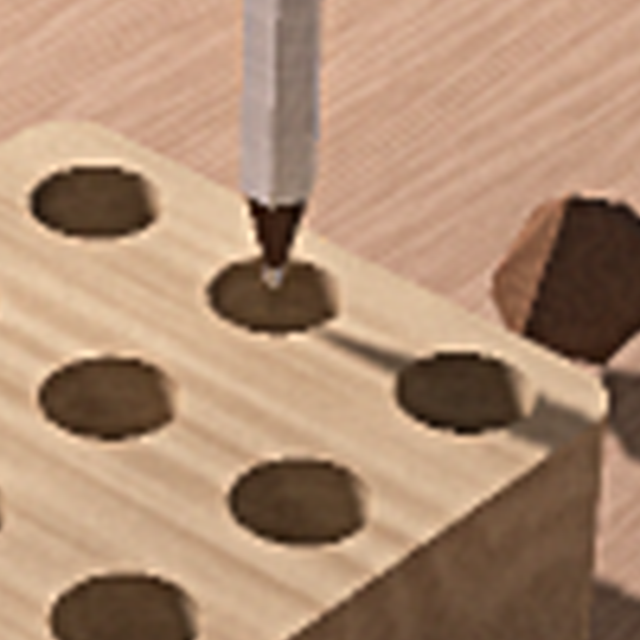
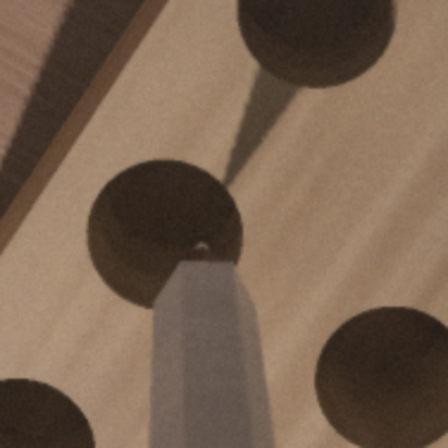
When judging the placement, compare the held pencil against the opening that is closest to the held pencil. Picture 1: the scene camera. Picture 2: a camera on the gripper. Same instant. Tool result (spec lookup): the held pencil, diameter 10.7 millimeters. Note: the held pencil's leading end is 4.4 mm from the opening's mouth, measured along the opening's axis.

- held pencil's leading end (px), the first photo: (273, 286)
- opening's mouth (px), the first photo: (276, 294)
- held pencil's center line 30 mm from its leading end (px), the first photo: (281, 97)
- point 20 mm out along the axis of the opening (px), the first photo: (279, 168)
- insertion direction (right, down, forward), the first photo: [-0.07, 0.77, 0.64]
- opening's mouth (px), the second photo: (164, 235)
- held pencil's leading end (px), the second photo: (201, 247)
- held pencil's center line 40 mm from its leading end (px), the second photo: (210, 409)
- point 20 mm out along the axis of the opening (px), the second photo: (154, 304)
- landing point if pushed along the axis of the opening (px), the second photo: (202, 233)
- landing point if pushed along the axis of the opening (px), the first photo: (273, 313)
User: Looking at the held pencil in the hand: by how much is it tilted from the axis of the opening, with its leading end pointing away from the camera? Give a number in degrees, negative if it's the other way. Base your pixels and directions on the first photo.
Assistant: 2.8
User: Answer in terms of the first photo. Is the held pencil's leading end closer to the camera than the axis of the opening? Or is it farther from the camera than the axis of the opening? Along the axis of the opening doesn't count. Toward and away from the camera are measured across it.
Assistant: closer
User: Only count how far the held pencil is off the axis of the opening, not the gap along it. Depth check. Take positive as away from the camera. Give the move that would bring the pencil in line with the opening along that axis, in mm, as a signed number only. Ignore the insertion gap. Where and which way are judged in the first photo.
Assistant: +4
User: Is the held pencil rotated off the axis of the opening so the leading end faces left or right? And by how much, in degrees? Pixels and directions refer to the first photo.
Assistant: left, 0.4°
